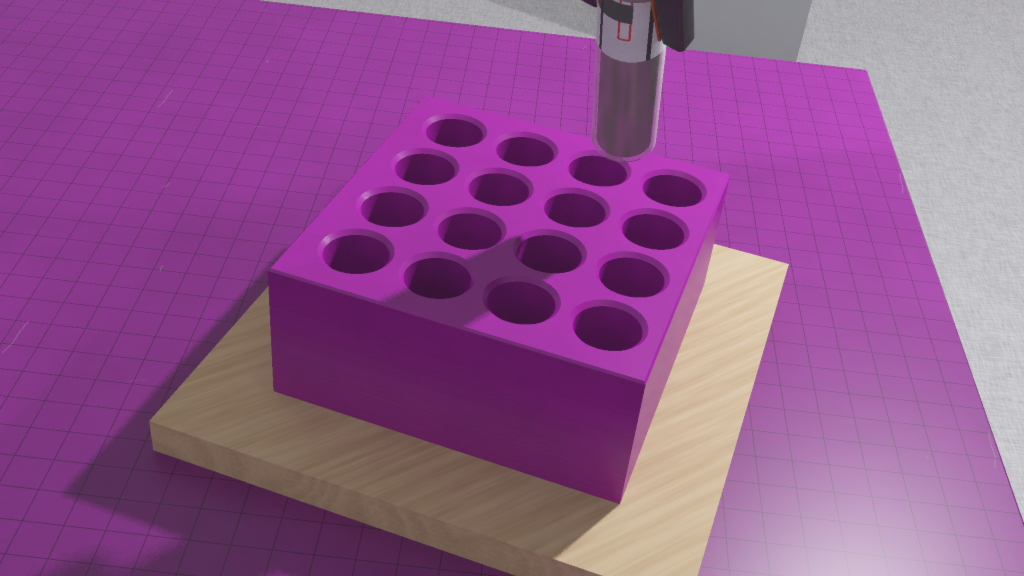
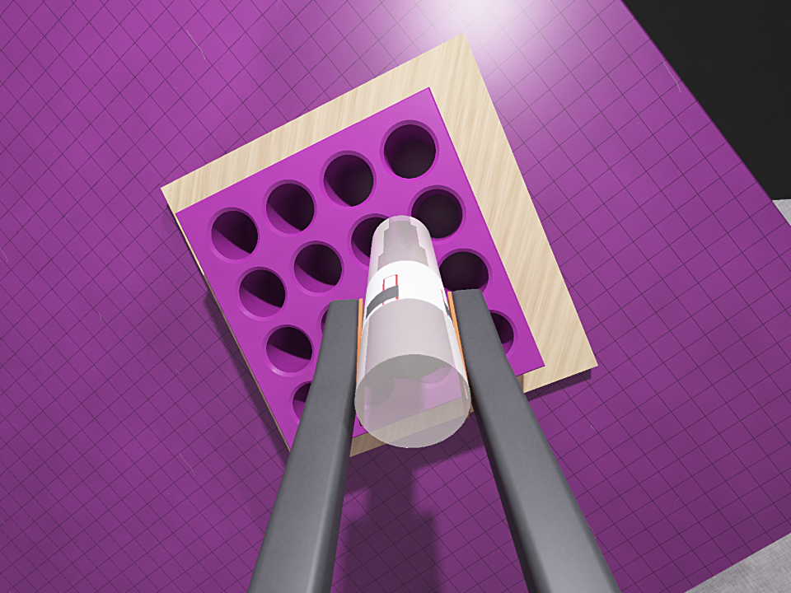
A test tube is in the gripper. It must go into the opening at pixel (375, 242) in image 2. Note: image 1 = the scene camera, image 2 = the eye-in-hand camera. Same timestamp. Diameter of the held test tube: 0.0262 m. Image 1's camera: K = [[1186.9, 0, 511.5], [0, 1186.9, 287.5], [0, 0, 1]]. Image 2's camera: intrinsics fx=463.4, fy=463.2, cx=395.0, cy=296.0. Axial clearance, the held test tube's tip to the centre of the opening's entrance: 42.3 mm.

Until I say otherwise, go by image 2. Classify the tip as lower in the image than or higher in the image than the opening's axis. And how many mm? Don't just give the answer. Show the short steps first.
Tip at (401, 243), opening at (375, 242)
Gap along the axis ≈ 42.3 mm
Pushed straight in, it lands at (409, 240)
Its miss has a component of 2.9 px up in the image
Scale that way ≈ 1.88 px/mm
Offset = 2.9 / 1.88 = 1.5 mm
Final answer: 1.5 mm higher

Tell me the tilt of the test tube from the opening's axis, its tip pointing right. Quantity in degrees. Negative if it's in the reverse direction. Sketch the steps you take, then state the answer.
Tip at (401, 243)
50 mm back along its center line: (404, 290)
If it were straight, that would be at (387, 250)
The difference has a component of 16.7 px right
At about 2.92 px/mm, that's 16.7 / 2.92 = 5.7 mm
Its tail end leans asin(5.7 / 50) = 7° that way, so its tip points left
Final answer: -7

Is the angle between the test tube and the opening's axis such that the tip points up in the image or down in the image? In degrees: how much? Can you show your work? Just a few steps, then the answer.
Tip at (401, 243)
50 mm back along its center line: (404, 290)
If it were straight, that would be at (387, 250)
The difference has a component of 40.5 px down in the image
At about 2.93 px/mm, that's 40.5 / 2.93 = 13.8 mm
Its tail end leans asin(13.8 / 50) = 16° that way, so its tip points up in the image
Final answer: 16° up
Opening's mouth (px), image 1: (575, 207)
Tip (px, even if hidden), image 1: (623, 140)
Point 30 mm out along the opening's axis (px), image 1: (583, 148)
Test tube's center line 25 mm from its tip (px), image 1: (626, 96)
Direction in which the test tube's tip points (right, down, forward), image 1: [0.02, 0.58, 0.81]
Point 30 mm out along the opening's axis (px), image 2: (365, 245)
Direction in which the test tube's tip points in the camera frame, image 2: [-0.01, -0.43, 0.90]
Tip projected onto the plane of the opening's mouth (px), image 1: (609, 224)
